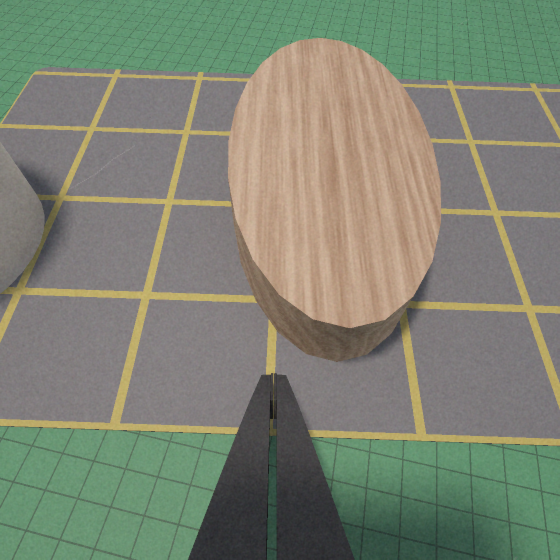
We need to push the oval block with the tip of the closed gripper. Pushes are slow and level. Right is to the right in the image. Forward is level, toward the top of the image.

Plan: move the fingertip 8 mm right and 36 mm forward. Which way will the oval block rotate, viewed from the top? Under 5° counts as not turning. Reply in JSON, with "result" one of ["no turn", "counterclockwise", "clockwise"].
{"result": "no turn"}
